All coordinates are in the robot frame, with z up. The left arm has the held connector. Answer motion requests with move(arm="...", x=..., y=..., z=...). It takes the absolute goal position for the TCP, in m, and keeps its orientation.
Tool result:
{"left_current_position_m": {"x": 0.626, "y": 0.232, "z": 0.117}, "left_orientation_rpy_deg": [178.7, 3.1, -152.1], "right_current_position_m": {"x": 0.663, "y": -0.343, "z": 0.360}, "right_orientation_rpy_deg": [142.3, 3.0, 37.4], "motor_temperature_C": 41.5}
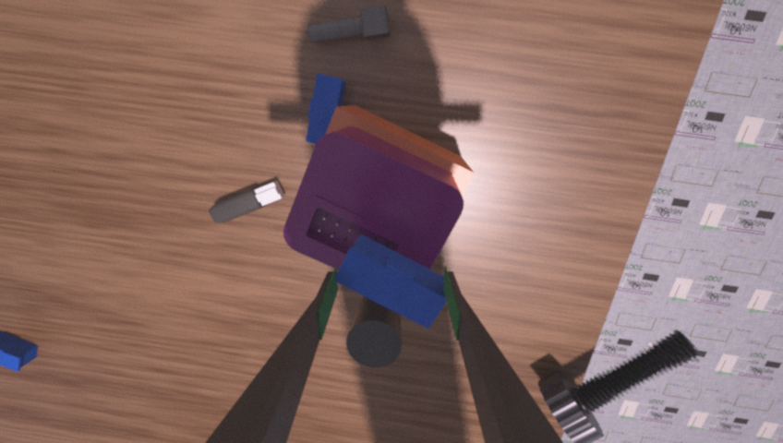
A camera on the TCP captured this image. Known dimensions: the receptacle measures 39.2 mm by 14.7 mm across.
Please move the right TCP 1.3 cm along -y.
move(arm="right", x=0.663, y=-0.356, z=0.360)
